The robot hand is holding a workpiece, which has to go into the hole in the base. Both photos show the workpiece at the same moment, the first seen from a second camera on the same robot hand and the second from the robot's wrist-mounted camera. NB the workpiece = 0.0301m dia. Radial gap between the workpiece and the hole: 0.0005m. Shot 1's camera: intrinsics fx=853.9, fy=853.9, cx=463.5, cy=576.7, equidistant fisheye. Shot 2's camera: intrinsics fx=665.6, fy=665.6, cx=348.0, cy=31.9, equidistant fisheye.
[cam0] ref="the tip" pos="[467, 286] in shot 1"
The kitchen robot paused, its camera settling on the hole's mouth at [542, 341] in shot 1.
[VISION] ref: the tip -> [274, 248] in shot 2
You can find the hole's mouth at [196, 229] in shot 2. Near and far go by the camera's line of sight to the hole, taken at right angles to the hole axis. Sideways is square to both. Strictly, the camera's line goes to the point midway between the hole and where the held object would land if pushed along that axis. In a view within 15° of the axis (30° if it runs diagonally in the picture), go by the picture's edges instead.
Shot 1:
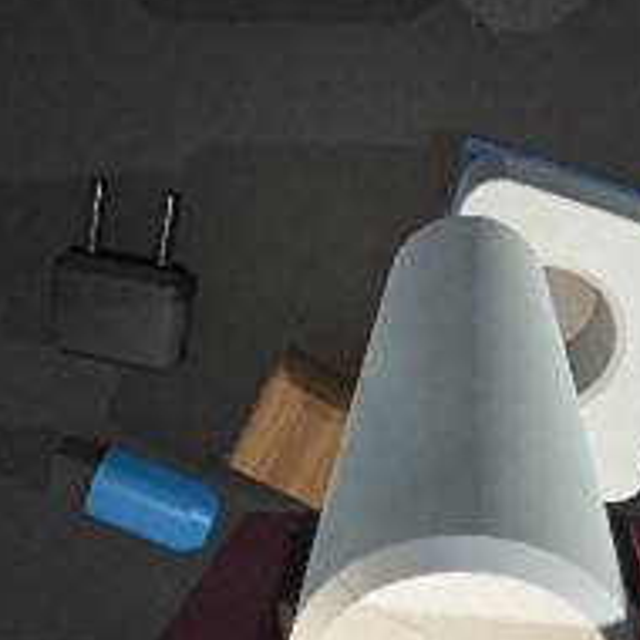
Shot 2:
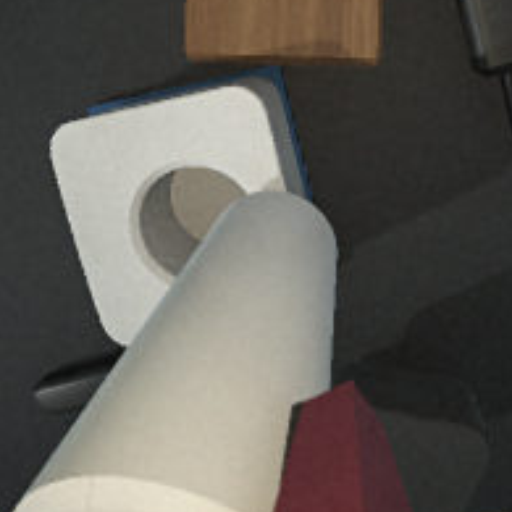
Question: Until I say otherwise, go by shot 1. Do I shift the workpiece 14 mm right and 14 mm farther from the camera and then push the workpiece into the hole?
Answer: Yes. It's already straight, so go ahead.
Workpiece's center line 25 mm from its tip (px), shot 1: [466, 331]
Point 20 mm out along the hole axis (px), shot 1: [550, 380]
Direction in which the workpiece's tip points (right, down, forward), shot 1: [0.01, -0.60, 0.80]
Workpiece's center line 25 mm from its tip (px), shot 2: [260, 286]
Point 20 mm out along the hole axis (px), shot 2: [176, 254]
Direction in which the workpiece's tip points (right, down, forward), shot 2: [0.00, 0.00, 1.00]
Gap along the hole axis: 3 mm
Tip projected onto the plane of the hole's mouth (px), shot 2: [275, 244]
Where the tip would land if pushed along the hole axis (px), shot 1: [467, 281]
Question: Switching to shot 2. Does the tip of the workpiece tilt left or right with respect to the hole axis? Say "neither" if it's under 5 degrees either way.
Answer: neither
